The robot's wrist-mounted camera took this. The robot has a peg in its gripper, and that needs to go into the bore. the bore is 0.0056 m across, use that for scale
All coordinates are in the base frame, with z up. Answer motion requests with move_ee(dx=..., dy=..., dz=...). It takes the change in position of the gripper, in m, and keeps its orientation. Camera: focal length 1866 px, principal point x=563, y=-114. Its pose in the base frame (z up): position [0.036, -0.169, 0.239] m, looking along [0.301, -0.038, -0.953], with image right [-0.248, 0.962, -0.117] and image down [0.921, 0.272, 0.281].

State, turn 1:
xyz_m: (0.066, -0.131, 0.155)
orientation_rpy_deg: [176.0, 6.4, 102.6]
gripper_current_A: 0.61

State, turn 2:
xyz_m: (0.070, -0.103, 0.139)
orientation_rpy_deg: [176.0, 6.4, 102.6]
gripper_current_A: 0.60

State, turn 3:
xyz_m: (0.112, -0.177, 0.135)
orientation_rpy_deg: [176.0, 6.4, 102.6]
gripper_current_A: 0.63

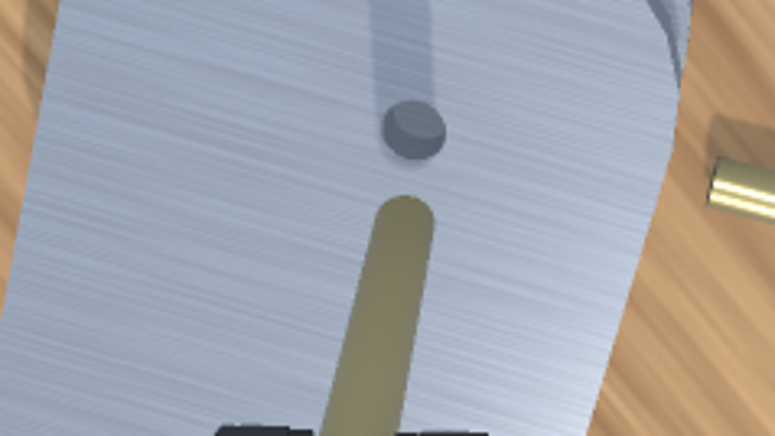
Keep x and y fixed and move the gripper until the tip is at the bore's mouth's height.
move_ee(dx=0.000, dy=0.000, dz=-0.005)

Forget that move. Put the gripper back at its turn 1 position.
move_ee(dx=-0.046, dy=0.046, dz=0.020)
